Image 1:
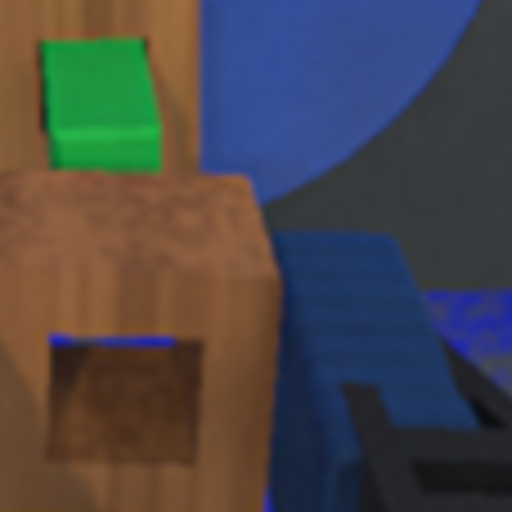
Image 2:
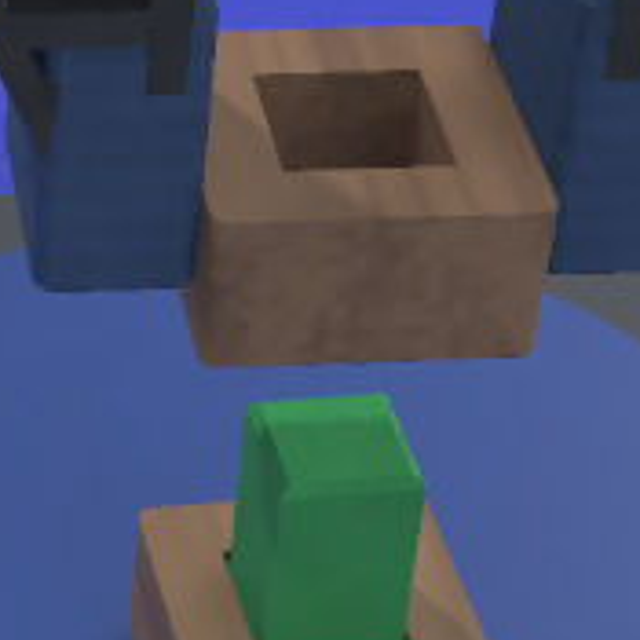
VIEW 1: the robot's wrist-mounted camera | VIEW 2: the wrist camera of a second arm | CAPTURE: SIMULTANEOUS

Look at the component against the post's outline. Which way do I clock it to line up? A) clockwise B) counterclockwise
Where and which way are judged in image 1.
B
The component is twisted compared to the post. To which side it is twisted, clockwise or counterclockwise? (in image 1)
Clockwise
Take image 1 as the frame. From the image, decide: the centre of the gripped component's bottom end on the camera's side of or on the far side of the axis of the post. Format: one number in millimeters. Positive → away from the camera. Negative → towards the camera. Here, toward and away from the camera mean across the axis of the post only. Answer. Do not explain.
-1.1
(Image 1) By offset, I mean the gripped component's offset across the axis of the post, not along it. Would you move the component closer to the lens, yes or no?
No
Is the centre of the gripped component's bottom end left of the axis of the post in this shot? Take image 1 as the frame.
Yes
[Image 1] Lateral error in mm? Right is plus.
-1.2 mm
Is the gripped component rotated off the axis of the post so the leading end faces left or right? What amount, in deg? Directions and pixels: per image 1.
0°
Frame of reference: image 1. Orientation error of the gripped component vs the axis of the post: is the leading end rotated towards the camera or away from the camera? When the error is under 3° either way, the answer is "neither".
neither
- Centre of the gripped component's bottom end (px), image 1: (108, 286)
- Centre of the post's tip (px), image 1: (107, 181)
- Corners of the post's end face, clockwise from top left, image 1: (59, 142), (154, 138), (155, 221), (62, 224)
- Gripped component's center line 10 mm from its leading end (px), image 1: (121, 382)
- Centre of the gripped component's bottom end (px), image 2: (334, 263)
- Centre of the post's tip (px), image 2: (335, 437)
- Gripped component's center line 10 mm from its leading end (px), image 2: (349, 141)
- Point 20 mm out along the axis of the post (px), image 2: (365, 206)
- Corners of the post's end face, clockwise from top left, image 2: (259, 403), (379, 393), (413, 473), (290, 483)
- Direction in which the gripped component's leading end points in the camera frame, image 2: [0.00, 0.82, 0.57]
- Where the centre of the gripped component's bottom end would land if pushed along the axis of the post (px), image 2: (314, 430)
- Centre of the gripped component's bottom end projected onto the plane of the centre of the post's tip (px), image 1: (93, 173)
